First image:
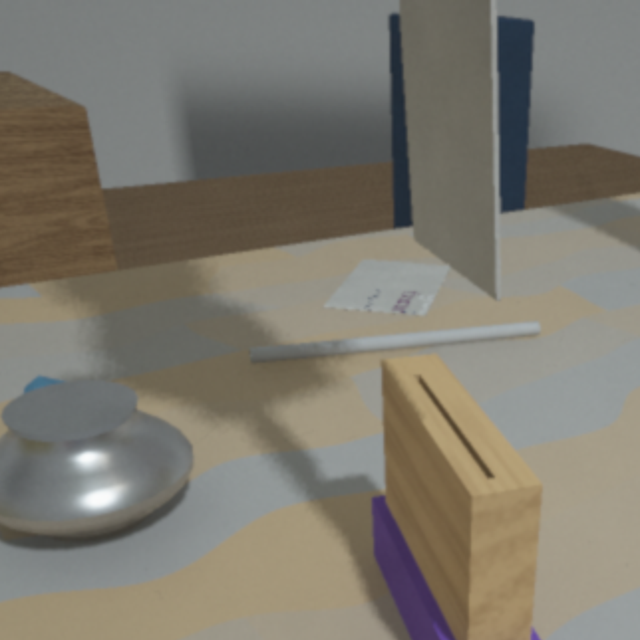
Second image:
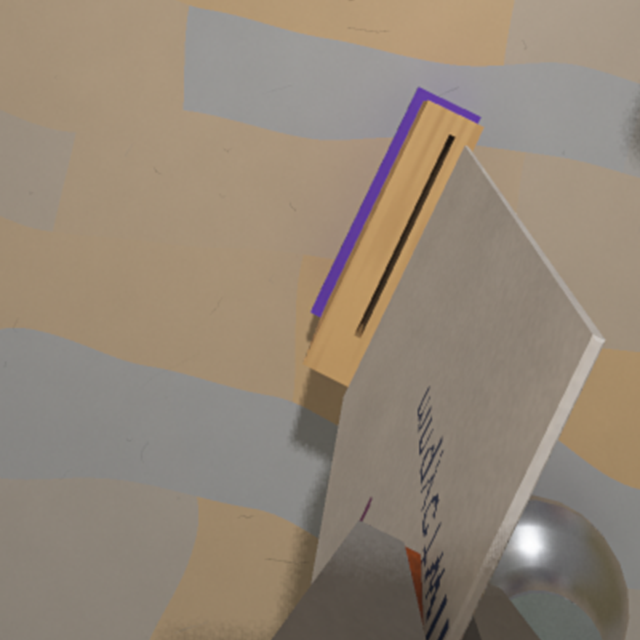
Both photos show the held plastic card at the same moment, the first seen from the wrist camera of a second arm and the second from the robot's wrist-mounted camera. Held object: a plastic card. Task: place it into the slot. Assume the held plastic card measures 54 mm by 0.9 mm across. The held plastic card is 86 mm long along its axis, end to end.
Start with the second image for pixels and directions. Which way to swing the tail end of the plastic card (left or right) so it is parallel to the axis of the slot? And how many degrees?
0 degrees
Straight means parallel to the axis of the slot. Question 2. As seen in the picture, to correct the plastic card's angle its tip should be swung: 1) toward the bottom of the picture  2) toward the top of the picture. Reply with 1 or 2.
1
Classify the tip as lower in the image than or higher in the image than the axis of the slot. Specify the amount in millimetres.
0.3 mm higher
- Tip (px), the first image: (452, 267)
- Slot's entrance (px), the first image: (450, 420)
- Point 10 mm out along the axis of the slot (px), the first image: (450, 382)
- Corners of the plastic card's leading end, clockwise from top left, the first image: (415, 242), (419, 241), (498, 299), (493, 299)
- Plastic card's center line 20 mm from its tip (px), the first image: (448, 169)
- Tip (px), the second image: (406, 271)
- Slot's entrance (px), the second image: (405, 235)
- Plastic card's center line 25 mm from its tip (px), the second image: (407, 325)
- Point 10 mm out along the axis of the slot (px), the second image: (405, 243)
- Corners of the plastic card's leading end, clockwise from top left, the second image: (461, 151), (465, 153), (350, 391), (346, 389)
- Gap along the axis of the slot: 37.0 mm
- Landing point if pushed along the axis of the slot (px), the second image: (405, 233)
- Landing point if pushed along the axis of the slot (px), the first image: (450, 421)
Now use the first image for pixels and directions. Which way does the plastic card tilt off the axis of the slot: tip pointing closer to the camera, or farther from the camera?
Closer
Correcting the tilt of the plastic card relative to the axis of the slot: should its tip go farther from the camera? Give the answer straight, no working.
Yes
